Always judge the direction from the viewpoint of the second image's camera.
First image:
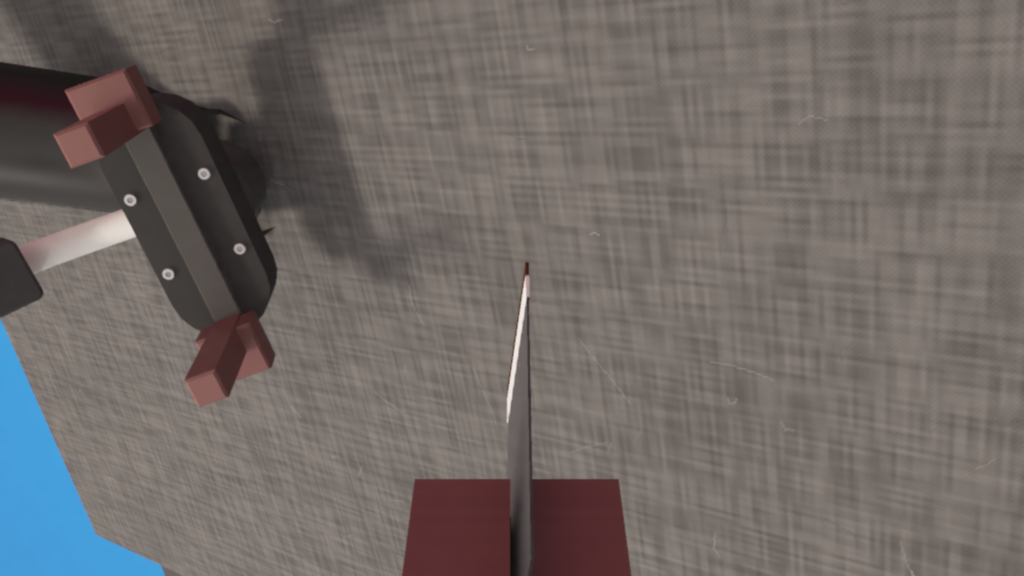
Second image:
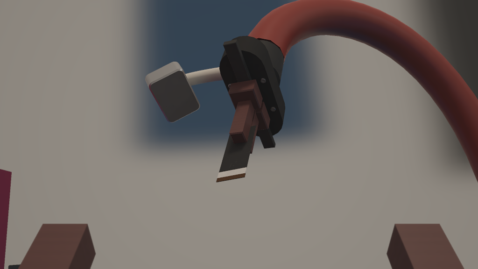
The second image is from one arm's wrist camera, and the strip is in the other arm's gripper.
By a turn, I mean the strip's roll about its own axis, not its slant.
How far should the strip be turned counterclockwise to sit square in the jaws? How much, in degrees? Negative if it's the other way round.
-6.7
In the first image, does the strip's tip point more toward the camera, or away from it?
Away
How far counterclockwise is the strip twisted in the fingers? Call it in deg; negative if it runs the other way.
+6.7
